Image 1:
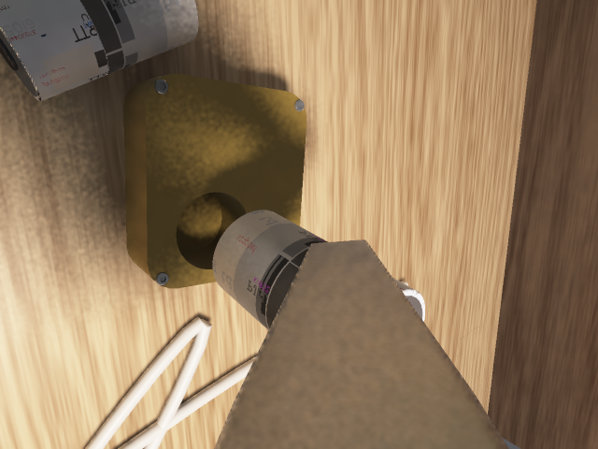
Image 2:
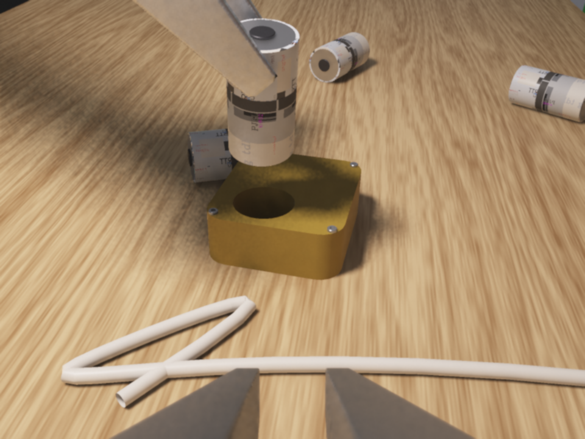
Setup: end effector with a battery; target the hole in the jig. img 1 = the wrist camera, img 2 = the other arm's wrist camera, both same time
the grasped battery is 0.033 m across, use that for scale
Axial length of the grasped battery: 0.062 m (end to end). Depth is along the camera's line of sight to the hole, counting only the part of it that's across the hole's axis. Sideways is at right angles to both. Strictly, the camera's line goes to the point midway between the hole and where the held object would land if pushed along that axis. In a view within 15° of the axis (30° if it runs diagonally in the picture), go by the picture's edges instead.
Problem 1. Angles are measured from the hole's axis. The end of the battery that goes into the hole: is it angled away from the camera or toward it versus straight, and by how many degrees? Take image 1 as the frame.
Toward the camera, 8°
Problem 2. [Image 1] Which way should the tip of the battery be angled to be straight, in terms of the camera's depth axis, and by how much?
Away from the camera, 8°
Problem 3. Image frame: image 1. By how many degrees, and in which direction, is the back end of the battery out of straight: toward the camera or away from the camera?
8°, away from the camera
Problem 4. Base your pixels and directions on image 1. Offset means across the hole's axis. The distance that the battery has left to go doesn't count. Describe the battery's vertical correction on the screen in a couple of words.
Move it up
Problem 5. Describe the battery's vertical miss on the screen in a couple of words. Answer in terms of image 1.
Too far down
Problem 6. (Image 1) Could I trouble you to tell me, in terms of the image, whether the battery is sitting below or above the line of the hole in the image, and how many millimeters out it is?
Below, 1.3 mm
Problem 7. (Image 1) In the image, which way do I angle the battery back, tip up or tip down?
Tip down
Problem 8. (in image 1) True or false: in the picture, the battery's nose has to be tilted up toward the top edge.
False
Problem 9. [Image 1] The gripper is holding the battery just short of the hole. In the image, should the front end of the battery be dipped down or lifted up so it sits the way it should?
down
